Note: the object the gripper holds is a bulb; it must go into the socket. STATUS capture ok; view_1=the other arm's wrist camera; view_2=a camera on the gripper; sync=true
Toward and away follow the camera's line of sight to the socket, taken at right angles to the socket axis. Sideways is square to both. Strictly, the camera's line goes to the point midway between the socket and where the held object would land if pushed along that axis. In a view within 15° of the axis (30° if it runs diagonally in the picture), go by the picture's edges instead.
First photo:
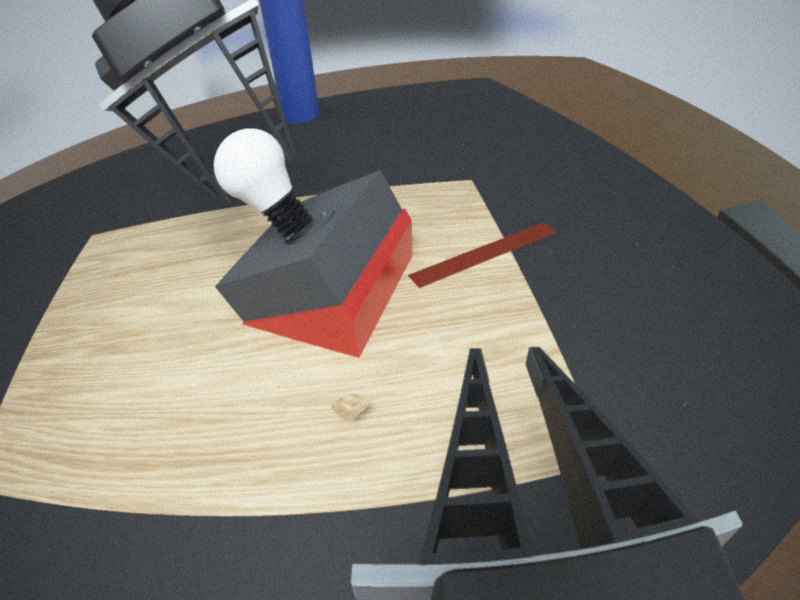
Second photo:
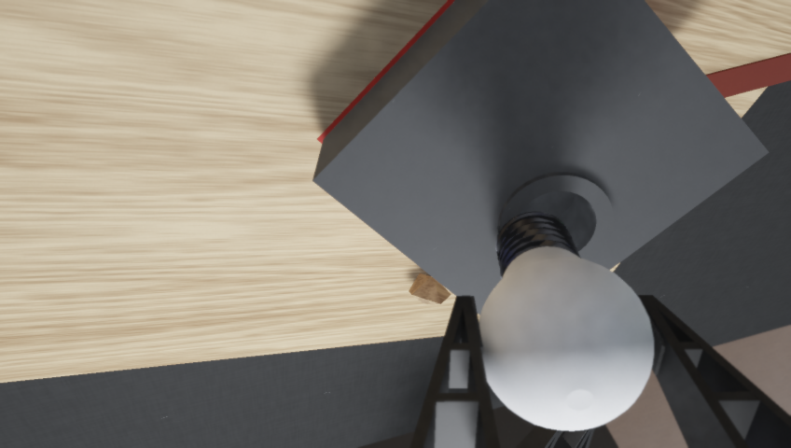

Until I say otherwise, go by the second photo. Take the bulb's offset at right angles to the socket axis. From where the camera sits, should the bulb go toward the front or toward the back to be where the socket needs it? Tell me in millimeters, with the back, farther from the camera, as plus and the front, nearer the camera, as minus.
-2.3 mm

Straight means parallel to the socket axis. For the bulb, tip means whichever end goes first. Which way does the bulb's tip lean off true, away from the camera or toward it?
Away

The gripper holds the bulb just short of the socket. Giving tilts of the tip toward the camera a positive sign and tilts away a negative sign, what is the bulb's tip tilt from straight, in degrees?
-4°

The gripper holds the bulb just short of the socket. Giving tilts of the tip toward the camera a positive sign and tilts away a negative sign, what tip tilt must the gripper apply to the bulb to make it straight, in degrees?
+4°

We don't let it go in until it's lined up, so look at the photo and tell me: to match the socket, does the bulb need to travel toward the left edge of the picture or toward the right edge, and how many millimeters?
Toward the right edge, 9.2 mm

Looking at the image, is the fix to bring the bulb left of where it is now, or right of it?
The fix is to bring it right.
